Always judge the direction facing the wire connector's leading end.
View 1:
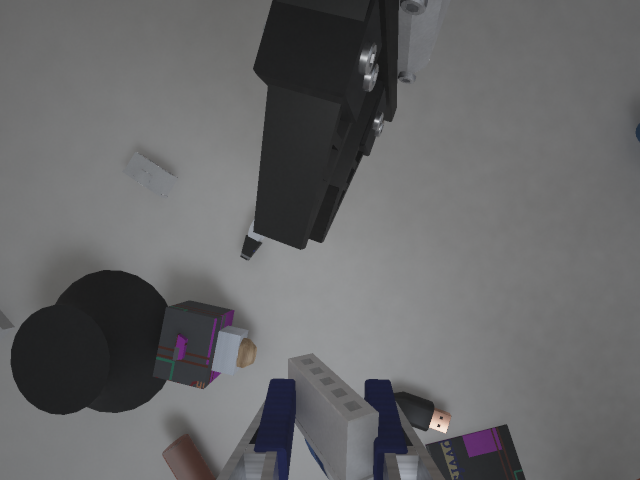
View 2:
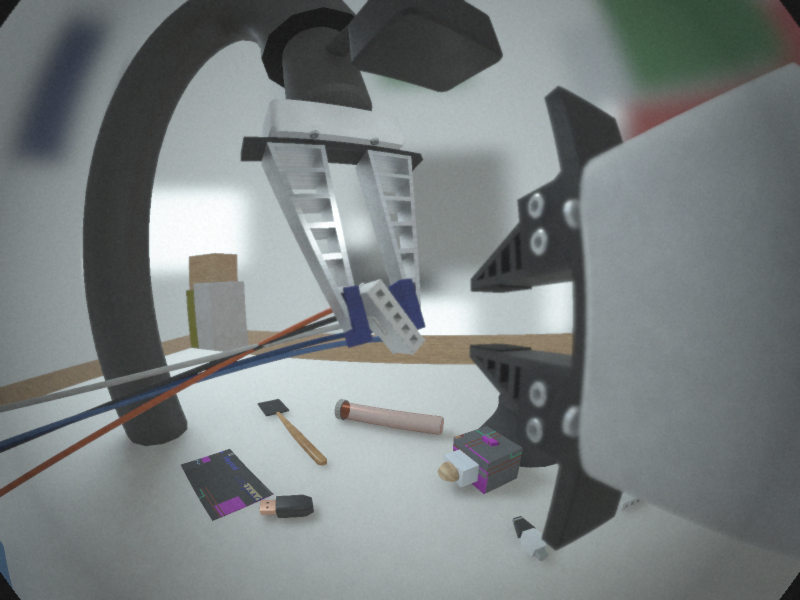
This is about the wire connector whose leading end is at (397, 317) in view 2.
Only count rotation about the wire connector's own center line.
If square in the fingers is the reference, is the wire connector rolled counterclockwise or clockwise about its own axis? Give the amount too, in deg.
30° counterclockwise
